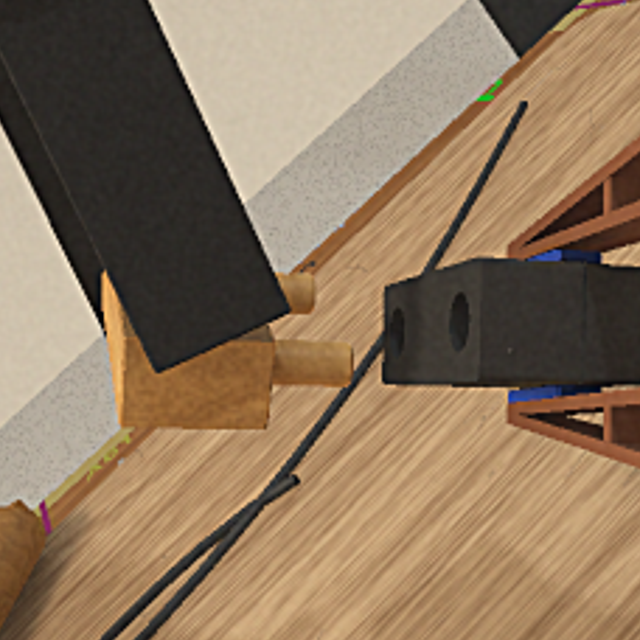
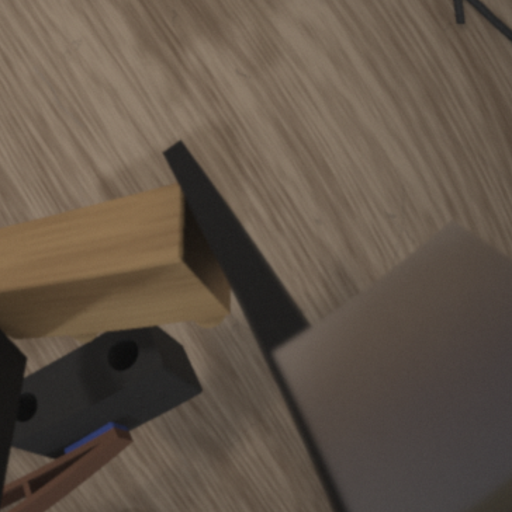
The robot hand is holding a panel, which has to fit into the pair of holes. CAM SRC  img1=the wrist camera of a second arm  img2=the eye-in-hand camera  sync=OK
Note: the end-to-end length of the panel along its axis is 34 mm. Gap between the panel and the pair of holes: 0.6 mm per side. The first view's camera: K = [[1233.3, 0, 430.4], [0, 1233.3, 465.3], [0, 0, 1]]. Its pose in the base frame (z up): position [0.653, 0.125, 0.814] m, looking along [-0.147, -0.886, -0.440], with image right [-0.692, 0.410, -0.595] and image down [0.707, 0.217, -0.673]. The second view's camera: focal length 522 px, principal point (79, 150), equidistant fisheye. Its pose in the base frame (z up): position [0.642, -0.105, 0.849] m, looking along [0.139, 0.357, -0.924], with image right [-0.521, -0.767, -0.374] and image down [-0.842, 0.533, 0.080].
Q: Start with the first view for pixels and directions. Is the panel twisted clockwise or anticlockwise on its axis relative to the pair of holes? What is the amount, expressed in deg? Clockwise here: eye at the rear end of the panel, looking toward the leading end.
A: 26° clockwise

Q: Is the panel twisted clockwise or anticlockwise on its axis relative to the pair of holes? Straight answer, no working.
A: Clockwise

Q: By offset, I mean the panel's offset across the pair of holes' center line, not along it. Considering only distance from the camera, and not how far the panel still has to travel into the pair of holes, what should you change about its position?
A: Move it closer to the camera

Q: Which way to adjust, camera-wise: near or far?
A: Near.

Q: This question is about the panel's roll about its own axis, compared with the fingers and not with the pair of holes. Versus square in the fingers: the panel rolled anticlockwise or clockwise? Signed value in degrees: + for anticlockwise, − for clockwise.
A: -26

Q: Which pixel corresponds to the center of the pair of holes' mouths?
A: (425, 328)

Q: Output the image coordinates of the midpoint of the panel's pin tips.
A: (329, 327)

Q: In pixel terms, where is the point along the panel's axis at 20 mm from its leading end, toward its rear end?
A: (203, 322)

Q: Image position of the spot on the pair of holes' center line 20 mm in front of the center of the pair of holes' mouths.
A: (287, 322)

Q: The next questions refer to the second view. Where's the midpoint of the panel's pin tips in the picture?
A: (146, 322)

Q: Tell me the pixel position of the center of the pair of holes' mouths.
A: (71, 382)

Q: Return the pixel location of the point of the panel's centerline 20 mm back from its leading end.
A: (96, 283)

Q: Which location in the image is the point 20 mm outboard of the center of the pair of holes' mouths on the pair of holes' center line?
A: (17, 355)

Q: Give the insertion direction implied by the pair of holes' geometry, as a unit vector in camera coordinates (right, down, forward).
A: [0.54, 0.59, 0.59]

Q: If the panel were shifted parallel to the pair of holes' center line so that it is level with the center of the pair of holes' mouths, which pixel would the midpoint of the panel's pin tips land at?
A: (163, 335)

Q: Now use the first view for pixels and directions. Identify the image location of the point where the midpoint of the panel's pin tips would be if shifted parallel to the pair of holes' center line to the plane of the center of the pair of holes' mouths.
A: (378, 329)
